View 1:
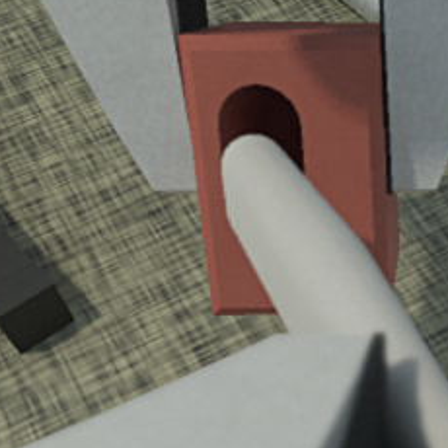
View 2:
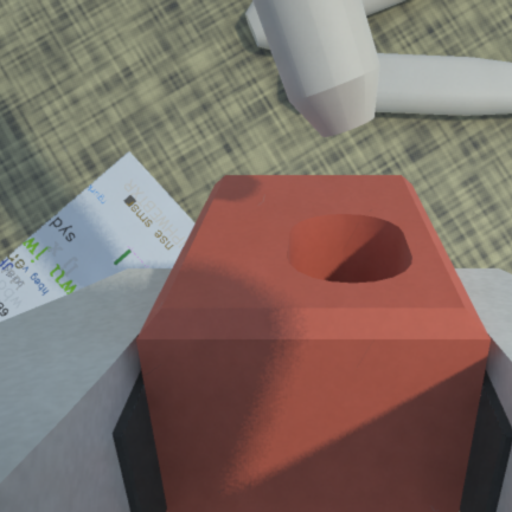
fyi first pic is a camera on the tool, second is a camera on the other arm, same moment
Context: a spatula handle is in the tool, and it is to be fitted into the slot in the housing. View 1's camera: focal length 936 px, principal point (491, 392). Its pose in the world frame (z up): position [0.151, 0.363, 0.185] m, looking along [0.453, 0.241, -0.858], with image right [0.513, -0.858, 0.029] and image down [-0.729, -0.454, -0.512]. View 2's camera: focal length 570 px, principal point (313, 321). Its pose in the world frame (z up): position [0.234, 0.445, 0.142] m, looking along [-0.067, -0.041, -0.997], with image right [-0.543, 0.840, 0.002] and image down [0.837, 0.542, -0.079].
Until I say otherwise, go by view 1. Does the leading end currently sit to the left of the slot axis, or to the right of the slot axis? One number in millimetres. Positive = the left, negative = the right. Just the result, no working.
-0.3
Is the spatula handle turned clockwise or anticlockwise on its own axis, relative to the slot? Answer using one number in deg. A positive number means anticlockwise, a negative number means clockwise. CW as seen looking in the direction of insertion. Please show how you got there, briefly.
Across its leading end, its midline runs from (232, 182) to (269, 178)
Matched to the slot, that would run from (232, 182) to (269, 179)
So it's rolled about 1° anticlockwise
Answer: 1
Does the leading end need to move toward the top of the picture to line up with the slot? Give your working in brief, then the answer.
Leading end at (251, 180), slot at (261, 147)
Gap along the axis ≈ 11.2 mm
Pushed straight in, it lands at (265, 164)
Its miss has a component of 17.5 px toward the bottom of the picture
Scale that way ≈ 6.93 px/mm
Offset = 17.5 / 6.93 = 2.5 mm
Answer: Yes
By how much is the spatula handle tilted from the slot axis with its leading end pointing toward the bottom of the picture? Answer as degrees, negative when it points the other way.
-4
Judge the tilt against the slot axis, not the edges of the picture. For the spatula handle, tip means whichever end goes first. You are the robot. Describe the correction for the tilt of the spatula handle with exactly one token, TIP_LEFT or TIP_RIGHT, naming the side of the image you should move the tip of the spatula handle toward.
TIP_RIGHT
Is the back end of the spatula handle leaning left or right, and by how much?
Right, 20°
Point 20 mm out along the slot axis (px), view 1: (234, 175)
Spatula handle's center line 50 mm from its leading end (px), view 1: (348, 322)
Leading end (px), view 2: (347, 124)
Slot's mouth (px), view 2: (347, 243)
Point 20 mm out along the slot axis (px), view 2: (355, 20)
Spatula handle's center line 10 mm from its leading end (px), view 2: (310, 12)
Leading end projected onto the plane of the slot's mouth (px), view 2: (343, 234)
